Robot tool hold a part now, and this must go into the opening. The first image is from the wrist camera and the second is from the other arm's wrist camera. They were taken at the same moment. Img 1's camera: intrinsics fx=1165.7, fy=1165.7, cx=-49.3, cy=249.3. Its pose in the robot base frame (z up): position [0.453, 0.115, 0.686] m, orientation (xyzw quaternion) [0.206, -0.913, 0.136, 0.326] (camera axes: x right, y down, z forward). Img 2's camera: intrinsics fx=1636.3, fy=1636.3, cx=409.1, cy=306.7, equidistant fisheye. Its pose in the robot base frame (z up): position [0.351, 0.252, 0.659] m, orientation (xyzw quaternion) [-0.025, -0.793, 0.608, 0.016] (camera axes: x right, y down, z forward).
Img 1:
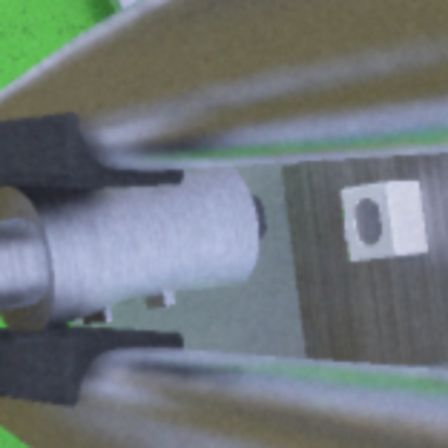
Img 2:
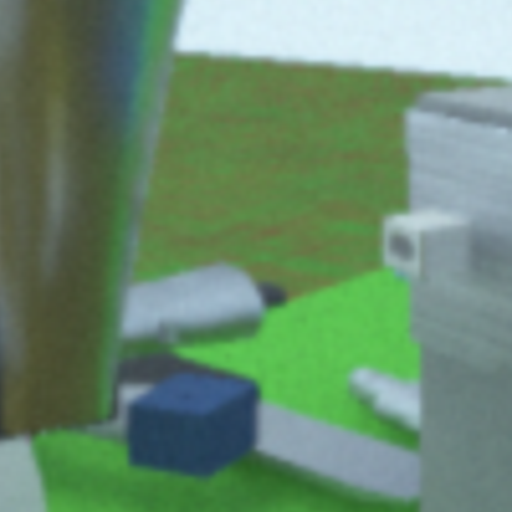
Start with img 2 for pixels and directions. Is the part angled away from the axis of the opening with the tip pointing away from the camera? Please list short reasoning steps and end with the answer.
Tip at (275, 294)
20 mm back along its center line: (138, 320)
If it were straight, that would be at (133, 318)
The difference has a component of 4.7 px toward the camera
At about 3.27 px/mm, that's 4.7 / 3.27 = 1.4 mm
Its rear end leans asin(1.4 / 20) = 4° that way, so its tip points away from the camera
Answer: yes
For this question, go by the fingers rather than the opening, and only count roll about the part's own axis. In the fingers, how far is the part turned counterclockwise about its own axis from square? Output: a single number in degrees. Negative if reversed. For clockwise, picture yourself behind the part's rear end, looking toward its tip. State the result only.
+7
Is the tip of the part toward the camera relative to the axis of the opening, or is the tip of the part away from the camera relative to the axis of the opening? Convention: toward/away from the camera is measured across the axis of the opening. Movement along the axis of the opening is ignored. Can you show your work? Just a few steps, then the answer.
Img 2: tip at (275, 294), opening at (401, 248)
Img 1: tip at (255, 217), opening at (367, 222)
Let g be the gap along the axis, d the offset away from img 2's camera, and s the offset downward in img 2
s ≈ 3.2 mm
In img 2 it looks 16.8 mm out along the axis: 0.84 g + 0.54 d = 16.8
In img 1 it looks -1.5 mm across the axis (down is positive): -0.94 d + 0.34 s = -1.5
Solving: g = 18.2 mm, d = 2.8 mm
Answer: away
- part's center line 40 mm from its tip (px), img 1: (15, 263)
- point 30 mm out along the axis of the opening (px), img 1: (224, 232)
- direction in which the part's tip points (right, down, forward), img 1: [0.74, -0.13, 0.66]
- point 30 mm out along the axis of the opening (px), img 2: (198, 280)
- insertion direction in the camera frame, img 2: [0.83, -0.15, 0.54]
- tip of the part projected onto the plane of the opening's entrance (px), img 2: (394, 273)
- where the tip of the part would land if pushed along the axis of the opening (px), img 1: (338, 212)
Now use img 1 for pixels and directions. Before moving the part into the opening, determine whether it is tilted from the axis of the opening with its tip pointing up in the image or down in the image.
up
